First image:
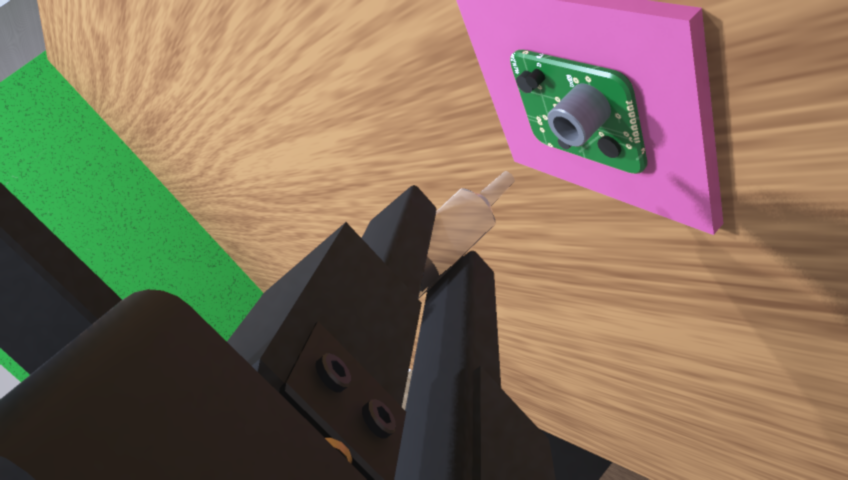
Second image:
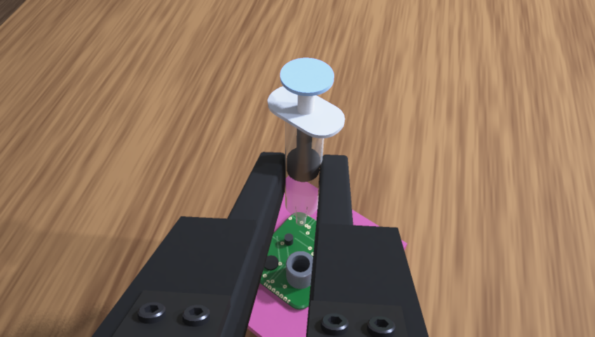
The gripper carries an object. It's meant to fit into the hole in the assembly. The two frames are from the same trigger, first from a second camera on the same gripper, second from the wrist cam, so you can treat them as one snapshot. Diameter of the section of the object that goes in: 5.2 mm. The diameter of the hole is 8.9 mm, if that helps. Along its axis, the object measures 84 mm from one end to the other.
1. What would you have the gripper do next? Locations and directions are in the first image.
Move the object 1.8 mm to the right and 11.0 mm toward the viewer. Then slide it straight in.
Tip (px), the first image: (509, 176)
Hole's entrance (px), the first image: (565, 128)
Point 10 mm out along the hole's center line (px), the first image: (543, 150)
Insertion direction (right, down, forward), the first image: [0.68, -0.67, 0.31]
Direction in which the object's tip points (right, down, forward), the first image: [0.70, -0.66, 0.29]
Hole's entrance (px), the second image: (300, 263)
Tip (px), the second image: (300, 222)
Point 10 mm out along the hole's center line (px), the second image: (300, 252)
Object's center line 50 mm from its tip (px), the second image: (304, 145)
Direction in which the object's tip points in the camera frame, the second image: [-0.02, 0.65, 0.76]
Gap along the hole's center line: 17.7 mm
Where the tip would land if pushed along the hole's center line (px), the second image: (300, 242)
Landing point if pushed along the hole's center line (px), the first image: (547, 138)
